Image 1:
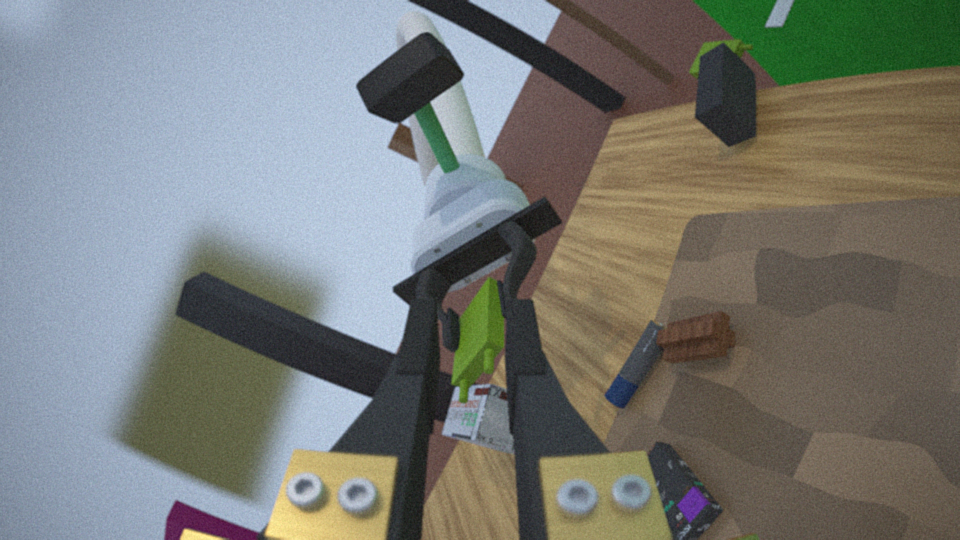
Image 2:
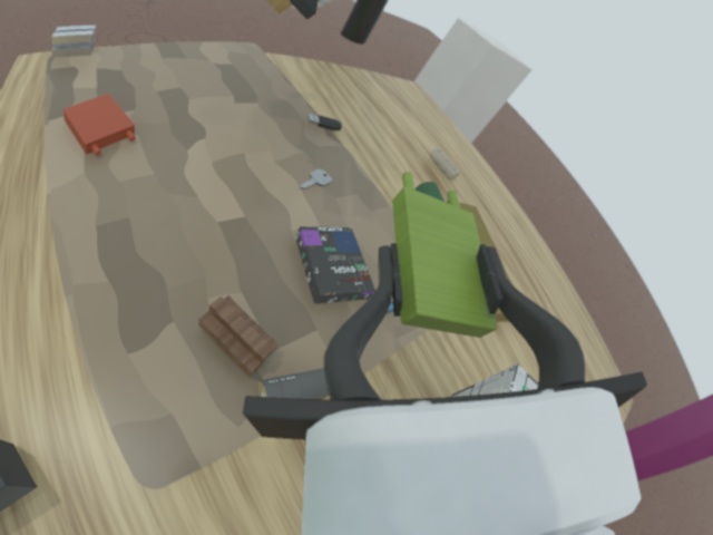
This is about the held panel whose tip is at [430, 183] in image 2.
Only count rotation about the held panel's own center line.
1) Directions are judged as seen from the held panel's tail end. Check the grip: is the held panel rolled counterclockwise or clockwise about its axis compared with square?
Clockwise
